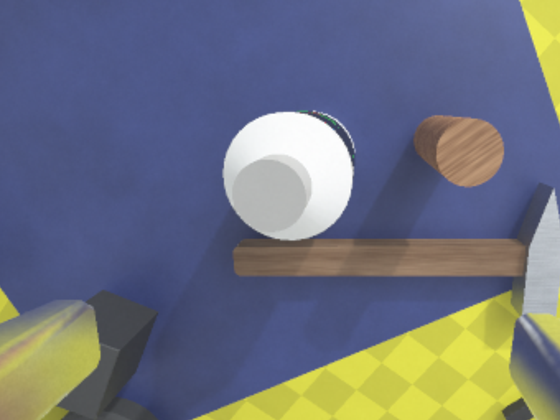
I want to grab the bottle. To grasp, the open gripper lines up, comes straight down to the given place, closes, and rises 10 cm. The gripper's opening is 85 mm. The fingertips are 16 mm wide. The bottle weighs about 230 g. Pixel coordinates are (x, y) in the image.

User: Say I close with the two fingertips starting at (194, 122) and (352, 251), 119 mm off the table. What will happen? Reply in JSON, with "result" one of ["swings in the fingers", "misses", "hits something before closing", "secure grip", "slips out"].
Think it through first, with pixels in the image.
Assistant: Way in: clear.
The fingers overlap it by 21 mm from their tips.
Width at the pads: 27 mm
Once gripped, the pads press on it head-on.
Weight: about 230 g
Center of mass: (299, 167), 2 mm horizontally from the middle of where it's gripped
The pads can hold that.
Answer: {"result": "secure grip"}
